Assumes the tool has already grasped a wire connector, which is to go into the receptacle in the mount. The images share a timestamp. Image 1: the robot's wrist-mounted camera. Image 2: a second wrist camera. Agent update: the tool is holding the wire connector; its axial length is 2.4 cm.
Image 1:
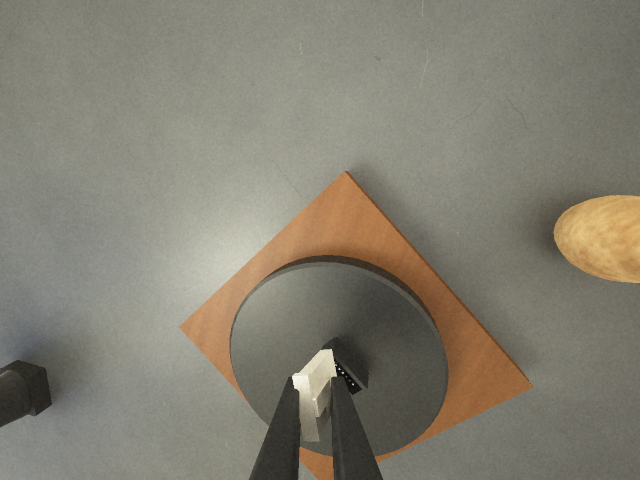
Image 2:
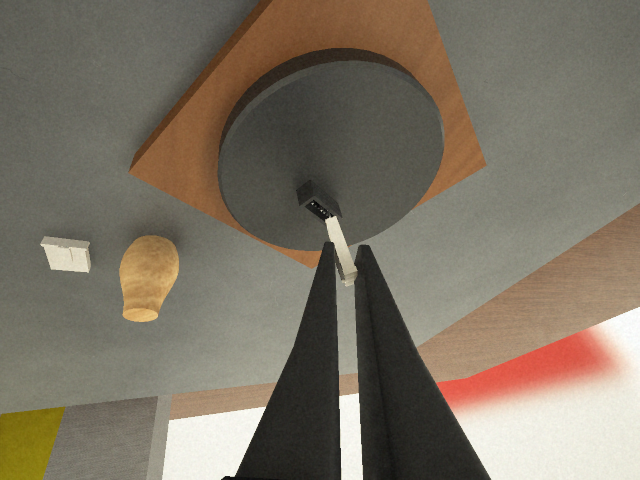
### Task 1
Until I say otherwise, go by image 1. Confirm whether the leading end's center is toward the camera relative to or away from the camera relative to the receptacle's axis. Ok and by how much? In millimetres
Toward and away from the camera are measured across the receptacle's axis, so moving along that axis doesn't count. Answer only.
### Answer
3 mm toward

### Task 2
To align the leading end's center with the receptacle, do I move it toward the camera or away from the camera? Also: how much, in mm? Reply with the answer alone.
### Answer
3 mm away

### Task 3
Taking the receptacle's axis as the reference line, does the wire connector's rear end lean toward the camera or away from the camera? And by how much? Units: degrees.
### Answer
11.1 degrees toward

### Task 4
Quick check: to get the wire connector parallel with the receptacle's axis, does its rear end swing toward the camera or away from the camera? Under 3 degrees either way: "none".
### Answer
Away

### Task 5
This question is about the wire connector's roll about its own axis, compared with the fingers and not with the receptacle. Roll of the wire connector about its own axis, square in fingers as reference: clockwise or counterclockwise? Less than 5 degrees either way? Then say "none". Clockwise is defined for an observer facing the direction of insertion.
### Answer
Counterclockwise

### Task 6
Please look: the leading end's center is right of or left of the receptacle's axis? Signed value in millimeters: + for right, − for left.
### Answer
-4

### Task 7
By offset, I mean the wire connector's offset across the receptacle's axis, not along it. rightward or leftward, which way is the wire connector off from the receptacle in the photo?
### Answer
leftward

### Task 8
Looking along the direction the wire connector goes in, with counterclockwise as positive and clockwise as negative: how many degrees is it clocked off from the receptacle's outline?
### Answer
-27.6°

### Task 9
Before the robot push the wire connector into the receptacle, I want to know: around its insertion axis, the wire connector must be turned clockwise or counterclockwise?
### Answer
Counterclockwise

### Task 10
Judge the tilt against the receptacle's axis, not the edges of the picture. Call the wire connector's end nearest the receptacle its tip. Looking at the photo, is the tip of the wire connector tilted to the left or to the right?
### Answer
To the right.

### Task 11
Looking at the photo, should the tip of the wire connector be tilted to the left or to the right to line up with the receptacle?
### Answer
To the left.
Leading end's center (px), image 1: (330, 372)
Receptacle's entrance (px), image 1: (342, 375)
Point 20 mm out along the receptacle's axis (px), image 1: (333, 418)
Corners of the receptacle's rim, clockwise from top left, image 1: (322, 361), (331, 355), (362, 389), (352, 395)
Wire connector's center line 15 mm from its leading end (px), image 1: (316, 392)
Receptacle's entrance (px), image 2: (322, 213)
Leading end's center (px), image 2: (332, 226)
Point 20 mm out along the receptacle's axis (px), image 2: (332, 251)
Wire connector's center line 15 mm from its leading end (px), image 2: (343, 258)
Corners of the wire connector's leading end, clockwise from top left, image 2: (324, 219), (335, 215), (338, 232), (328, 235)
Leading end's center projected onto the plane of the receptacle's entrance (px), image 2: (330, 218)
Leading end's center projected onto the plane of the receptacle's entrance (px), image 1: (332, 365)
